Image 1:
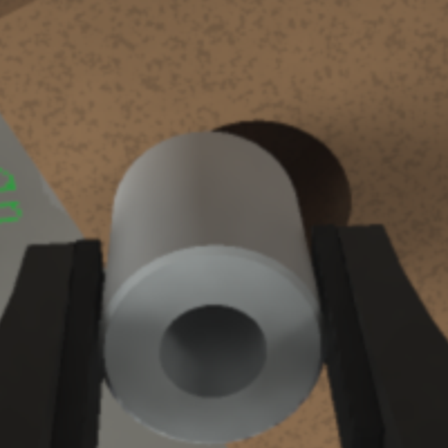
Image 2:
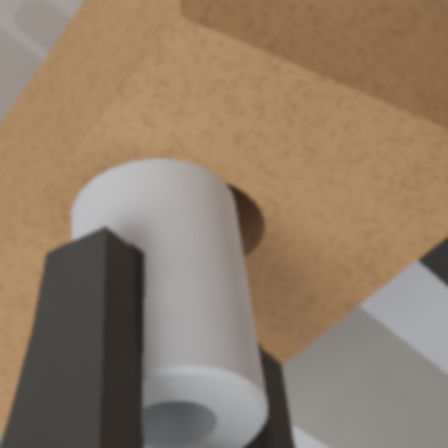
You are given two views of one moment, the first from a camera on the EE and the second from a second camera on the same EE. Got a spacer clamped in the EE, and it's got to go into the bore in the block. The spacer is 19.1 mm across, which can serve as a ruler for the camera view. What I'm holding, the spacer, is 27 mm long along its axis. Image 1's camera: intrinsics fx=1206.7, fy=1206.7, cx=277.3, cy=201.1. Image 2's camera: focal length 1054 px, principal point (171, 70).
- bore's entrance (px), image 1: (254, 208)
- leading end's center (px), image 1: (206, 218)
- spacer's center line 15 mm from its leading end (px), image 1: (209, 286)
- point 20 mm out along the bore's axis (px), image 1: (268, 319)
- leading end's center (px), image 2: (153, 215)
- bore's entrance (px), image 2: (180, 228)
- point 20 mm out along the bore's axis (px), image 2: (181, 381)
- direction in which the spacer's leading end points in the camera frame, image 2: [-0.08, -0.67, 0.74]
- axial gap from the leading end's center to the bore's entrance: 1 mm
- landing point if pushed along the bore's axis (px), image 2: (153, 207)
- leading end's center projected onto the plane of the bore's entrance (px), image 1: (205, 212)

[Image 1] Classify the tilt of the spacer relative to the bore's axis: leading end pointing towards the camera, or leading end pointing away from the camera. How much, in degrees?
6° away

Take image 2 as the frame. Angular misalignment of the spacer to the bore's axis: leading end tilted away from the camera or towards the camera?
away
